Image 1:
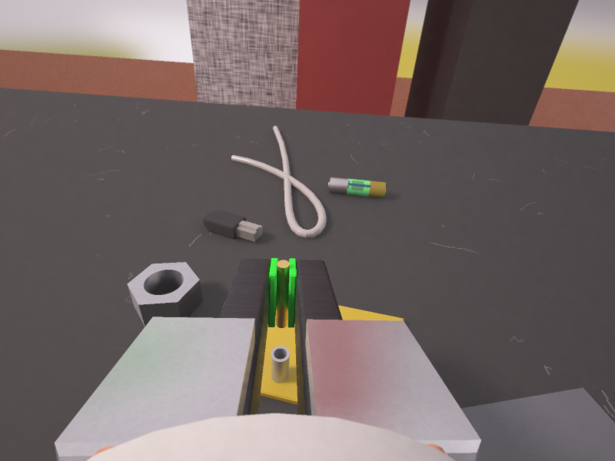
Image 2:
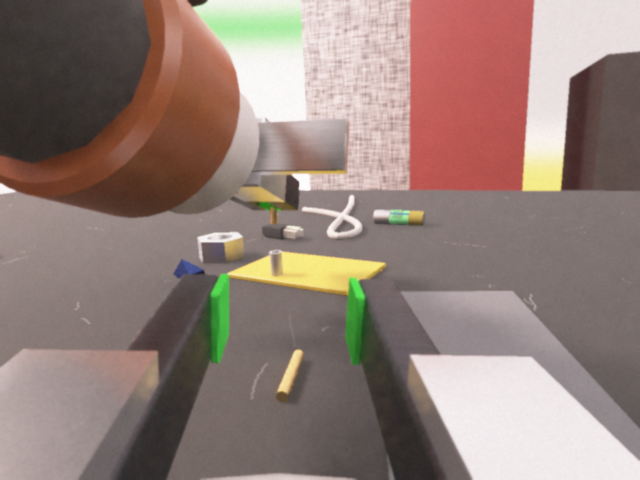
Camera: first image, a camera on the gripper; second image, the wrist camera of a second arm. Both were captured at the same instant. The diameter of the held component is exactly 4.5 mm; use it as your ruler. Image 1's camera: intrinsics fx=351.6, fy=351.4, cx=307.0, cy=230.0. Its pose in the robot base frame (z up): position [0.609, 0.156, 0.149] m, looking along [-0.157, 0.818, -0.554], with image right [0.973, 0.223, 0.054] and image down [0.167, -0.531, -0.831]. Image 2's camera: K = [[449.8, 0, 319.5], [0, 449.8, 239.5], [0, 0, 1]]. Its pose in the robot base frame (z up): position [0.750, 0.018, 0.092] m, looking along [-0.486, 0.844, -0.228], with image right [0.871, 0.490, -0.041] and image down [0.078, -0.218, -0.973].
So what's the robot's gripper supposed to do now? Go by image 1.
It's lined up and straight, so guide it straight in.
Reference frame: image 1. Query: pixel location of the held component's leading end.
(281, 323)
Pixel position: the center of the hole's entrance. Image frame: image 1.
(280, 353)
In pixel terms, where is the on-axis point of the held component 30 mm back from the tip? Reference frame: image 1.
(283, 266)
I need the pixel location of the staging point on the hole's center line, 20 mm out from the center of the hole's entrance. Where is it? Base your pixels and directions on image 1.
(280, 322)
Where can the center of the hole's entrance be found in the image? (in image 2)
(275, 252)
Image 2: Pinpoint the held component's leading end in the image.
(274, 223)
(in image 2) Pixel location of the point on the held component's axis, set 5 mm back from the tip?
(273, 215)
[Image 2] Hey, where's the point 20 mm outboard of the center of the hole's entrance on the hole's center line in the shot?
(273, 221)
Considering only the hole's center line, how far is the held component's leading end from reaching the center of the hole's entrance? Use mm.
18.9 mm
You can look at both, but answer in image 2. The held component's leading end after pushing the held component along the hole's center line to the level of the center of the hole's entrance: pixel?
(276, 252)
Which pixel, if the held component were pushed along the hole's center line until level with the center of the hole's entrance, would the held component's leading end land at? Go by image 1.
(281, 353)
